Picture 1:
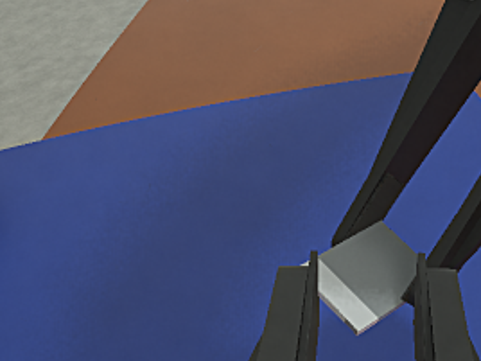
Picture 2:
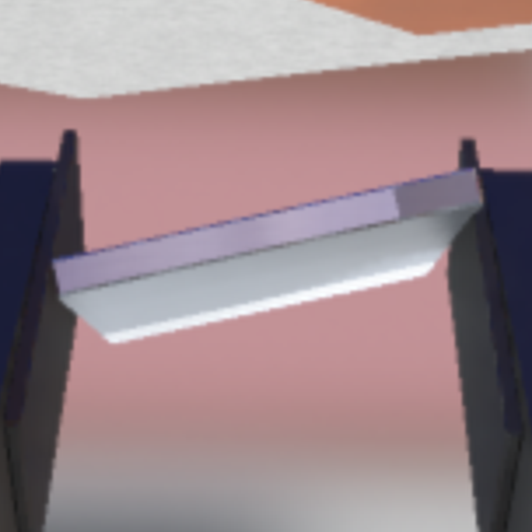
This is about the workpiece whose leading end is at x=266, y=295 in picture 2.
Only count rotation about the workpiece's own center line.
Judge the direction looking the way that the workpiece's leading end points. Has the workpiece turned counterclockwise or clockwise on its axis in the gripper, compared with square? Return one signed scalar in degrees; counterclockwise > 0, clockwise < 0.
13.7

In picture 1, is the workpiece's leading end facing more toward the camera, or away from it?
Toward

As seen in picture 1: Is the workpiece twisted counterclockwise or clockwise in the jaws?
Clockwise

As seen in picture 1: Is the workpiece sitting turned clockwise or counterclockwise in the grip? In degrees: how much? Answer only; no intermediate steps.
Clockwise, 13.7°

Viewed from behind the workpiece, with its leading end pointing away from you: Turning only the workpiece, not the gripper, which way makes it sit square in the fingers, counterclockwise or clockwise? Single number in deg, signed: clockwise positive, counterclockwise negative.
13.7
